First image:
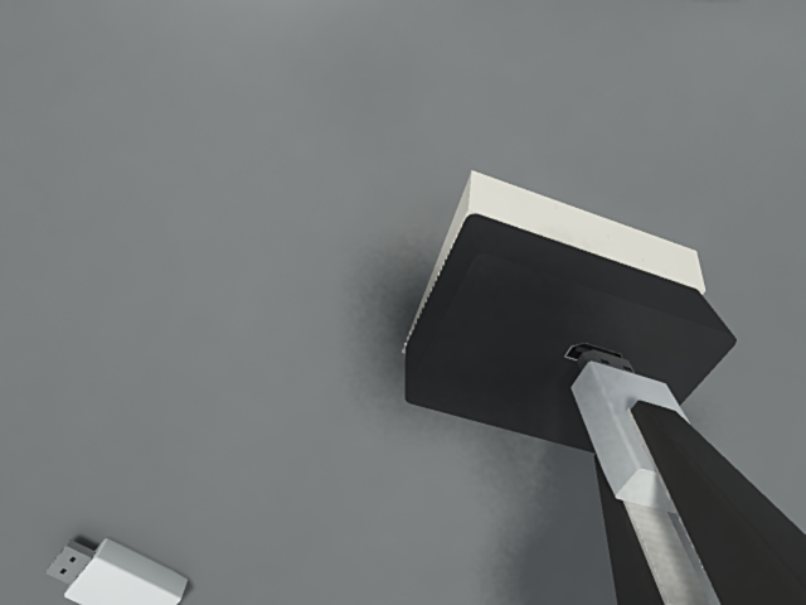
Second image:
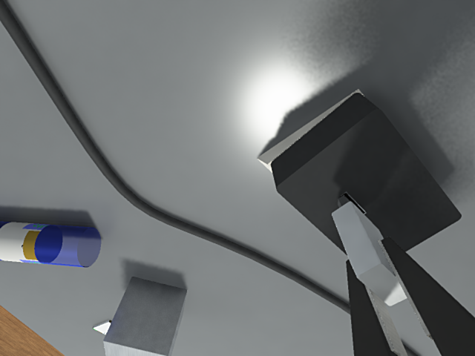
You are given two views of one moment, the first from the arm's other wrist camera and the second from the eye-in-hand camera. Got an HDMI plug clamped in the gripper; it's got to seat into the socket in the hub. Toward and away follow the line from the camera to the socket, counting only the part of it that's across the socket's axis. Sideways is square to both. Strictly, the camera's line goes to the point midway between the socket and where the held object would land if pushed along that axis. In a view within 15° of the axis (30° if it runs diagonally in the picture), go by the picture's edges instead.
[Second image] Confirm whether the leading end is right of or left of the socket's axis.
left
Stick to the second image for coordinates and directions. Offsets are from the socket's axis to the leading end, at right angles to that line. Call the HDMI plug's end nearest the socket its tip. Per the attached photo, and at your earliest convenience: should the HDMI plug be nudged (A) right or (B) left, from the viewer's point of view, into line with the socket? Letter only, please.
A
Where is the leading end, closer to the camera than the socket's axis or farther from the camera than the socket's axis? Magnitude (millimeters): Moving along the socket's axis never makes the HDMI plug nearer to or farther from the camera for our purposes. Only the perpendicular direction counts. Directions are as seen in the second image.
1 mm closer
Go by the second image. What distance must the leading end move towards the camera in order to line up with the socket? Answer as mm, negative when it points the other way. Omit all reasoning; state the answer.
-1
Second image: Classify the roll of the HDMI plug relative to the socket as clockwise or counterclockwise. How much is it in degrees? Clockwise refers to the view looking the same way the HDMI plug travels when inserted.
0°
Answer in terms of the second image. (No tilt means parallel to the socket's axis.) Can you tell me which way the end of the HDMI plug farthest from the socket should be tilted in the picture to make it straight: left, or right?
Right
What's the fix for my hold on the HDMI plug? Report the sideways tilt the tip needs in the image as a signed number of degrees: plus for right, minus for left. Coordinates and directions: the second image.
-2°
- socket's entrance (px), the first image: (596, 356)
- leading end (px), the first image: (606, 361)
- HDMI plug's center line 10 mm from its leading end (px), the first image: (619, 387)
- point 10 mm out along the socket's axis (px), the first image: (608, 383)
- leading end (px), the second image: (348, 207)
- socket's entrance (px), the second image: (350, 206)
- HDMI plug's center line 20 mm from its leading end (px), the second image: (364, 240)
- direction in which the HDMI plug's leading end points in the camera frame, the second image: [0.00, -0.54, 0.84]
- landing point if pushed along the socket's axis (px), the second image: (347, 205)
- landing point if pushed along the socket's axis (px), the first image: (603, 356)
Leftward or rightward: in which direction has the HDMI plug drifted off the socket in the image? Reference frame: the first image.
Rightward
